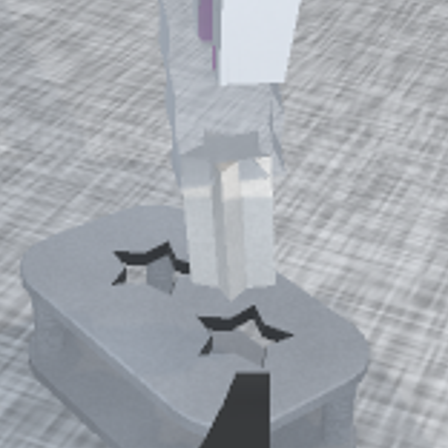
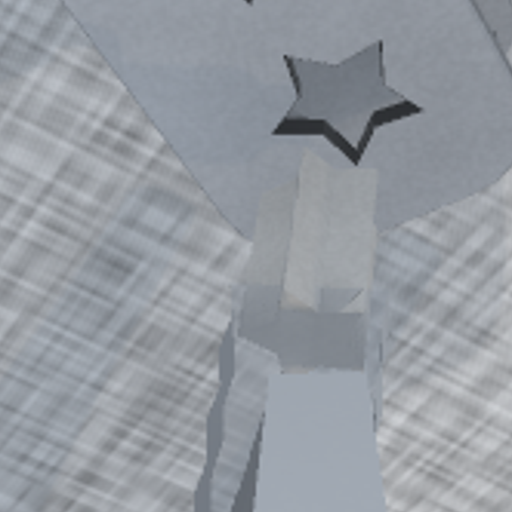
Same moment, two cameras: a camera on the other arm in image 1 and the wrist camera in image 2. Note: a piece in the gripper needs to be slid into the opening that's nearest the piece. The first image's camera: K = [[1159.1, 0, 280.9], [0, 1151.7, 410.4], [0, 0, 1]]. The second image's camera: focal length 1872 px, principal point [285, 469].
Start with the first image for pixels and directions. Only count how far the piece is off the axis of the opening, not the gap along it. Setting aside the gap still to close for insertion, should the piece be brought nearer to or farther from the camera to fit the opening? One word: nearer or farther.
farther
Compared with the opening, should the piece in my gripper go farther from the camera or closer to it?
It should go farther from the camera.
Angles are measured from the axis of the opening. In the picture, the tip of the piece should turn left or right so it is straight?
left
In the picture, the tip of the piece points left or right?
right
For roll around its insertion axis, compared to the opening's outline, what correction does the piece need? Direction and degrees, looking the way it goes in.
Counterclockwise 27.5°
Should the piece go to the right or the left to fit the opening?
It should go to the right.
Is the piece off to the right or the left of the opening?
It's off to the left.
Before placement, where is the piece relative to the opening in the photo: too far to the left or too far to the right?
It's too far to the left.
